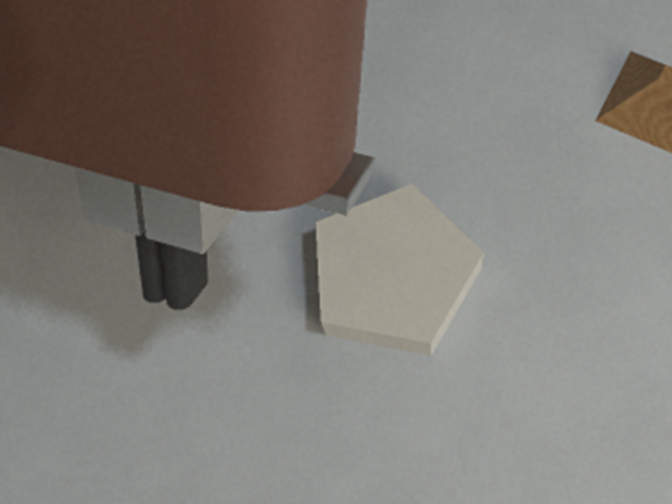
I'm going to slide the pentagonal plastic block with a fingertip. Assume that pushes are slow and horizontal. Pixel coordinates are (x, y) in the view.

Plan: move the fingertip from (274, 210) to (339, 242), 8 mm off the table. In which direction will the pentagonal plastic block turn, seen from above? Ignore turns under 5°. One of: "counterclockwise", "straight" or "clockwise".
straight
